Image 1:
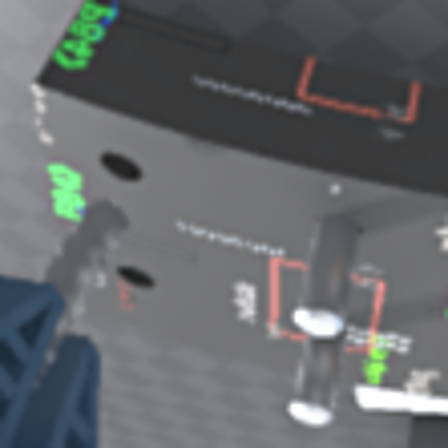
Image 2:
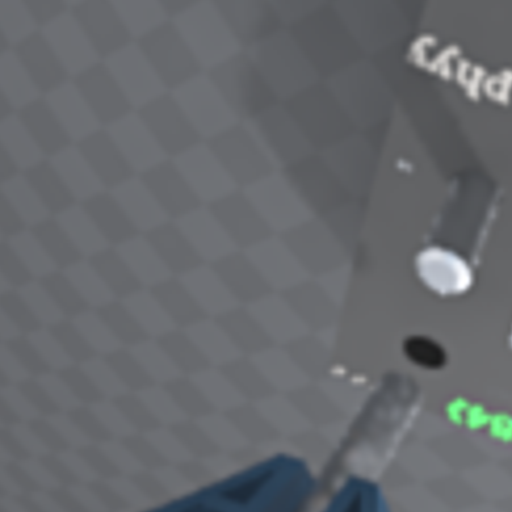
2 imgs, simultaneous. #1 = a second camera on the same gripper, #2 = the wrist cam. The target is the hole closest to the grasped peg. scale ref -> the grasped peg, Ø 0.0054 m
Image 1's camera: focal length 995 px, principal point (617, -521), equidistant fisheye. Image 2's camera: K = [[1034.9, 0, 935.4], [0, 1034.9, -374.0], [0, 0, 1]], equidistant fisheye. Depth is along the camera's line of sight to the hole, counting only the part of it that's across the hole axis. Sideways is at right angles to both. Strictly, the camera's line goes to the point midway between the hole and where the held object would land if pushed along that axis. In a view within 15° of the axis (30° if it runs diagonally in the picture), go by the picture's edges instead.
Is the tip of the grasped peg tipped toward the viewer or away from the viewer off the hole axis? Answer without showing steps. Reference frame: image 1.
Away
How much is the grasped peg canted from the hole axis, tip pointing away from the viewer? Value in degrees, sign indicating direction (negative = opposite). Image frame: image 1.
+7
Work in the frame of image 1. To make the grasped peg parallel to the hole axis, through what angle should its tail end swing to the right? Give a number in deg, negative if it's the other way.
+5
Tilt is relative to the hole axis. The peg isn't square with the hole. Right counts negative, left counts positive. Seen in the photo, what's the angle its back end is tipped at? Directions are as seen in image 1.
5°
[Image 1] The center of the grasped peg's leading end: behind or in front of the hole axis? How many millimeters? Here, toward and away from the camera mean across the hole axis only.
In front, 1.1 mm
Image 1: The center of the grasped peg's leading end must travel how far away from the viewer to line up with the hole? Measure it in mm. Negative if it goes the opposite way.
+1.1
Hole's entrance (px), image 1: (121, 167)
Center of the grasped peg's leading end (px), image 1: (110, 211)
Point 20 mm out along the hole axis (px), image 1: (67, 285)
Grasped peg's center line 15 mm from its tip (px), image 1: (60, 292)
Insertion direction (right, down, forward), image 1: [-0.04, -0.18, 0.98]
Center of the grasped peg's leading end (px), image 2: (404, 384)
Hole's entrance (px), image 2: (424, 352)
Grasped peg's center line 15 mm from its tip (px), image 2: (353, 469)
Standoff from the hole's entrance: 7.8 mm
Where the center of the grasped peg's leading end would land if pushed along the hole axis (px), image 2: (420, 343)
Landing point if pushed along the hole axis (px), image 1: (130, 166)
